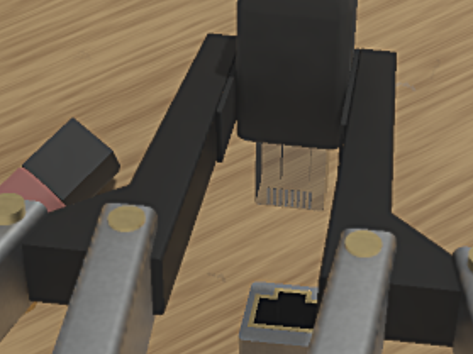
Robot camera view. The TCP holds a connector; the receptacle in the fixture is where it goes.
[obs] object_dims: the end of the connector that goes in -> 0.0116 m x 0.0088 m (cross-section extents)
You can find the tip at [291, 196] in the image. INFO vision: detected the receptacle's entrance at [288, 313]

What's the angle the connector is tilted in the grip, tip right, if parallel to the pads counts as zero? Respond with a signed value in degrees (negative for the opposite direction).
0

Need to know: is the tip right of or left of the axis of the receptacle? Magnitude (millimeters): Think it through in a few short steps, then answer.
Tip at [291, 196], receptacle at [288, 313]
Gap along the axis ≈ 26.3 mm
Pushed straight in, it lands at [289, 310]
Its miss has a component of 0.9 px right
Scale that way ≈ 5.46 px/mm
Offset = 0.9 / 5.46 = 0.2 mm
Final answer: Right, 0.2 mm

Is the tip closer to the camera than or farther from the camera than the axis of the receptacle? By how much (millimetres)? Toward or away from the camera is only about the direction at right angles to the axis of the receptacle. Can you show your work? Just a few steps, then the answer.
Tip at [291, 196], receptacle at [288, 313]
Gap along the axis ≈ 26.3 mm
Pushed straight in, it lands at [289, 310]
Its miss has a component of 3.7 px farther from the camera
Scale that way ≈ 3.82 px/mm
Offset = 3.7 / 3.82 = 1.0 mm
Final answer: Farther, 1.0 mm
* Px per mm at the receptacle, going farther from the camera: 3.8
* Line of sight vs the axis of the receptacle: 46°
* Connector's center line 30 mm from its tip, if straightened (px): [294, 45]
